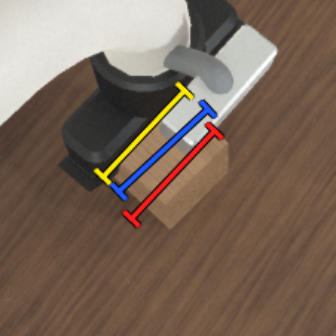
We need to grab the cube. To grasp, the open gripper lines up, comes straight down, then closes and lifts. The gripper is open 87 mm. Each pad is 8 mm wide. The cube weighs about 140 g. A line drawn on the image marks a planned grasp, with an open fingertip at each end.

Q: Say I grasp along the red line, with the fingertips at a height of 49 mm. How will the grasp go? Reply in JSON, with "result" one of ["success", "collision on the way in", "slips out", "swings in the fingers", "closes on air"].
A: {"result": "success"}
